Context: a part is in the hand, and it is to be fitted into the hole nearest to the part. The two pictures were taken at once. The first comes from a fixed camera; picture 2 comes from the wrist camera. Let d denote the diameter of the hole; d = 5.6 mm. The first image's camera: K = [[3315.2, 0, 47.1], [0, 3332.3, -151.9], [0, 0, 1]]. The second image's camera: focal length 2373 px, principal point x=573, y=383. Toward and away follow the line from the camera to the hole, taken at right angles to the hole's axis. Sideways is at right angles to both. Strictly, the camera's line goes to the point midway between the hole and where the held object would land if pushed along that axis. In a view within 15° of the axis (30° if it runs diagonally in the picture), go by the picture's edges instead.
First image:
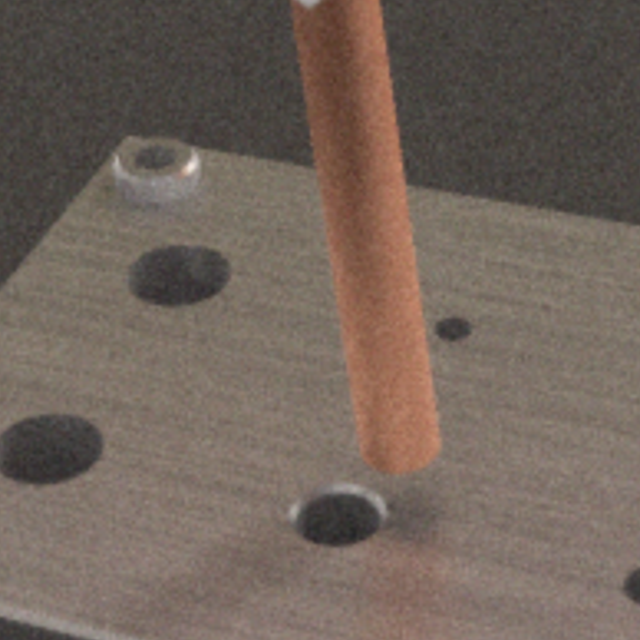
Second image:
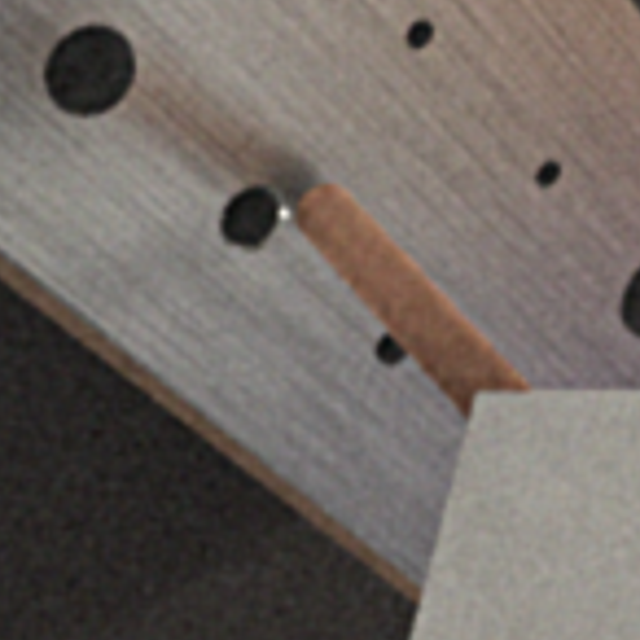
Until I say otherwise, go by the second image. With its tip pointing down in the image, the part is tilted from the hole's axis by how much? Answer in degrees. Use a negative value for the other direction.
-5.0
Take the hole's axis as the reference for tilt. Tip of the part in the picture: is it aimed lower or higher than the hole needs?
higher
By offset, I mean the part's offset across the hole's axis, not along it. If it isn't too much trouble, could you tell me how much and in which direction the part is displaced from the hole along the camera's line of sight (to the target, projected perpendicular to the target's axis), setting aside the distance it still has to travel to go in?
3.0 mm away from the camera
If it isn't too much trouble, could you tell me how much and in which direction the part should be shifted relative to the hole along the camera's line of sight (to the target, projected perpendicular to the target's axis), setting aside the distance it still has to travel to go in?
3.0 mm toward the camera
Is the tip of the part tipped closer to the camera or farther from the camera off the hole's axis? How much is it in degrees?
1.2° farther
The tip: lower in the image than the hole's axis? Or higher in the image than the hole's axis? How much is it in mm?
4.4 mm higher
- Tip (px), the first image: x=399, y=445
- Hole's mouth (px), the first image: x=337, y=514
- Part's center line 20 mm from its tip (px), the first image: x=365, y=207
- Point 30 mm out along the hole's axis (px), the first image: x=304, y=129
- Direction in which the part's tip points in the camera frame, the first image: [0.16, 0.84, 0.51]
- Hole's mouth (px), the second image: x=253, y=219
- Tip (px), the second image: x=323, y=211
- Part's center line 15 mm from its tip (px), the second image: x=397, y=292
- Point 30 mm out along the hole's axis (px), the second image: x=428, y=370
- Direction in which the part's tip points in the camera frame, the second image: [-0.48, -0.50, 0.72]
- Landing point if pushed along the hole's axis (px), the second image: x=307, y=198
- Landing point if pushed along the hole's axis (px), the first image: x=402, y=482
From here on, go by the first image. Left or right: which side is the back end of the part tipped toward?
Left
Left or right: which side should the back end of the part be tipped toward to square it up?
Right
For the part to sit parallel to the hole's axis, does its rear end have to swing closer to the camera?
No
